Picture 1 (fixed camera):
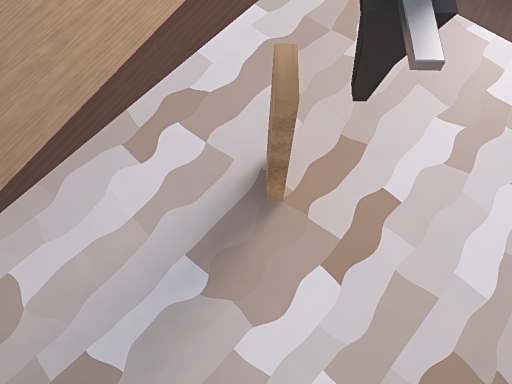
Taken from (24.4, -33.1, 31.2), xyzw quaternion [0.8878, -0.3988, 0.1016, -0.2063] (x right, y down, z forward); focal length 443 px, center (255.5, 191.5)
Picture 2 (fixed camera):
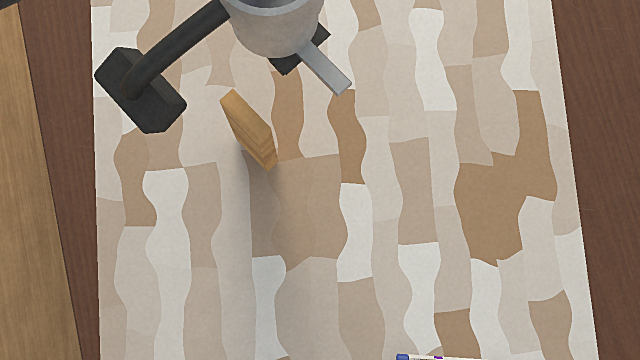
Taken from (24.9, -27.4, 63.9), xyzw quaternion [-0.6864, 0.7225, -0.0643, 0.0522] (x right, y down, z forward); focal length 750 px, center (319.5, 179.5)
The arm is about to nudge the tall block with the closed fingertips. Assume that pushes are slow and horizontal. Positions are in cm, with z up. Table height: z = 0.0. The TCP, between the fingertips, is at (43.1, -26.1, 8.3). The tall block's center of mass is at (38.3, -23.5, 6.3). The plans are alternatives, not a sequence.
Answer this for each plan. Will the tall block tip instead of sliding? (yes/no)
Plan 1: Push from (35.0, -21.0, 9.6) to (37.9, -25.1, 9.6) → yes
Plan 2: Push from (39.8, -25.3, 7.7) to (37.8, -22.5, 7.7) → yes
